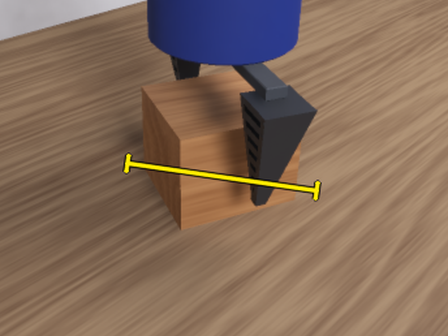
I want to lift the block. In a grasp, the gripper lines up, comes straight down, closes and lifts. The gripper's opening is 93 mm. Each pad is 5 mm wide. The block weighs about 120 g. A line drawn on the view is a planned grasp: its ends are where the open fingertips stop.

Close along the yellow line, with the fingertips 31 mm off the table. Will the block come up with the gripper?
No.
